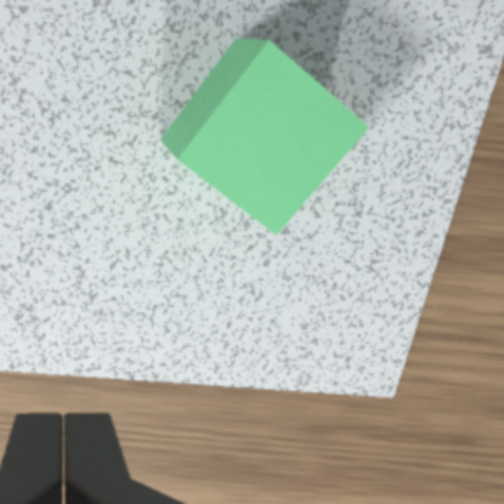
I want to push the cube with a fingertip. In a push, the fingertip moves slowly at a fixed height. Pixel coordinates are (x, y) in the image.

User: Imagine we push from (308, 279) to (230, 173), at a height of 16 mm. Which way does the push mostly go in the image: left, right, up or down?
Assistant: up

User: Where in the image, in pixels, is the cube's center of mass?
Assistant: (255, 134)

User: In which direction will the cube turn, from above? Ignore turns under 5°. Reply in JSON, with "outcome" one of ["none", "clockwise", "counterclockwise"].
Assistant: {"outcome": "clockwise"}
